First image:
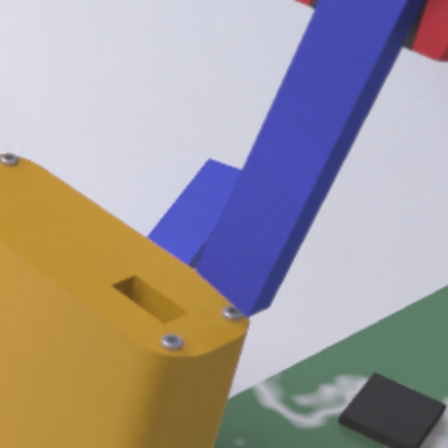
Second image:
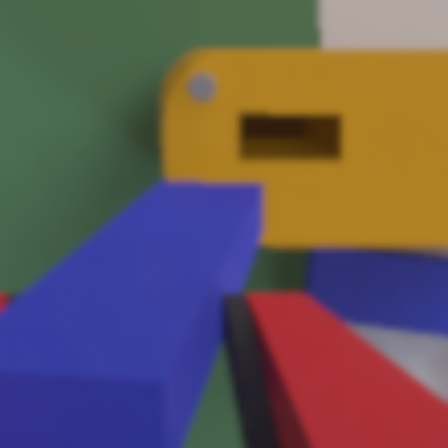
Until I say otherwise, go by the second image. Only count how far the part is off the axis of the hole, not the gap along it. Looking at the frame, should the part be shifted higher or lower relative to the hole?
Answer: Higher
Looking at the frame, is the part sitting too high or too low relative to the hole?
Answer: Too low
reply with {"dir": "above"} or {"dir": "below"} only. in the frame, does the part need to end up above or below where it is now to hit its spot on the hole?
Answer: {"dir": "above"}
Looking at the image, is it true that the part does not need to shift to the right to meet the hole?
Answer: No
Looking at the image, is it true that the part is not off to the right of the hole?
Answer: Yes
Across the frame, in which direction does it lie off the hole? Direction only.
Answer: left
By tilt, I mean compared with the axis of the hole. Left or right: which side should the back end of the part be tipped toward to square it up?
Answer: Right
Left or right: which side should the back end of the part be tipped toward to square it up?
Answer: Right
